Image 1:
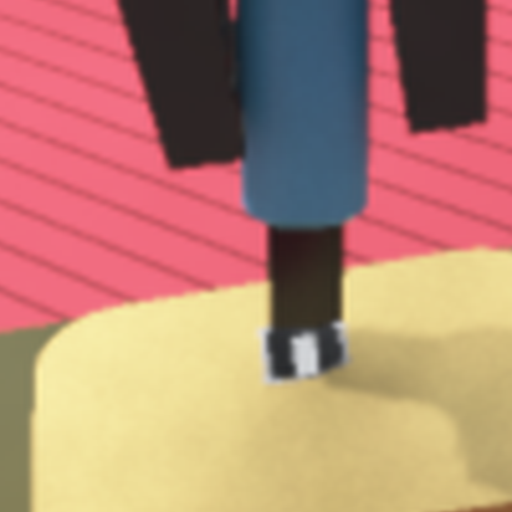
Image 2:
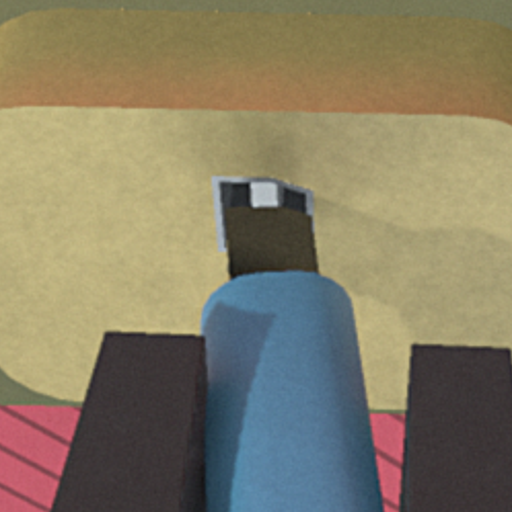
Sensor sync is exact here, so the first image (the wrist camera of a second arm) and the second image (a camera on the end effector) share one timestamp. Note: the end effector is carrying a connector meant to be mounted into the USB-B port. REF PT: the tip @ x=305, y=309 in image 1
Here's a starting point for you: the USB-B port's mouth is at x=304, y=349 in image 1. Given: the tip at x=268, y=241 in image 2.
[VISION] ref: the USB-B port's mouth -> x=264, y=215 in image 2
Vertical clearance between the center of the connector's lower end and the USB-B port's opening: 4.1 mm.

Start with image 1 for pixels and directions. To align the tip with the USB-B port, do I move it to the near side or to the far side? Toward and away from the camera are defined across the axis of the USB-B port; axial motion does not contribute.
Near side
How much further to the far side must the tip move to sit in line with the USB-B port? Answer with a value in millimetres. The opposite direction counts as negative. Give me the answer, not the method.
-1
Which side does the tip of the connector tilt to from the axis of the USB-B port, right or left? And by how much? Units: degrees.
Left, 8°
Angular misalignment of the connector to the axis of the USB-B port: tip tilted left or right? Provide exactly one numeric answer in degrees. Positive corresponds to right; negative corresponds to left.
-8
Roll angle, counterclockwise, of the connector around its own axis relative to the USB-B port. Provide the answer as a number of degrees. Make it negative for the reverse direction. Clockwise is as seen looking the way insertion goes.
-2
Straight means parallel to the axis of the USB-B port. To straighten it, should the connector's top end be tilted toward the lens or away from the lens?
Toward the lens, 7 degrees.
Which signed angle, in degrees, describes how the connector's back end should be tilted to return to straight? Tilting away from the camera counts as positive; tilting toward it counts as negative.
-7°
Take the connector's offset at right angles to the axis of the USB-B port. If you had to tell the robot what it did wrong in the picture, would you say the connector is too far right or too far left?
I'd say it's too far right.
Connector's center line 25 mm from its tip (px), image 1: x=303, y=61
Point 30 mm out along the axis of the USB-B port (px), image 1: x=258, y=79
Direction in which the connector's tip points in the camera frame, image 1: [0.00, 0.74, 0.67]
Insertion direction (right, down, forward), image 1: [0.13, 0.64, 0.76]
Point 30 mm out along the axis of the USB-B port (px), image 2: x=232, y=500
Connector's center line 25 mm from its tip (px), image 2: x=288, y=453
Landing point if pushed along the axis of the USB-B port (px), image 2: x=272, y=208
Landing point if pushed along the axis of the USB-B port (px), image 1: x=311, y=342
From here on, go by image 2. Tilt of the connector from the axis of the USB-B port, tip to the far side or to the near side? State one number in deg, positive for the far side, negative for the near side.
8
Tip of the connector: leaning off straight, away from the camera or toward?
Away
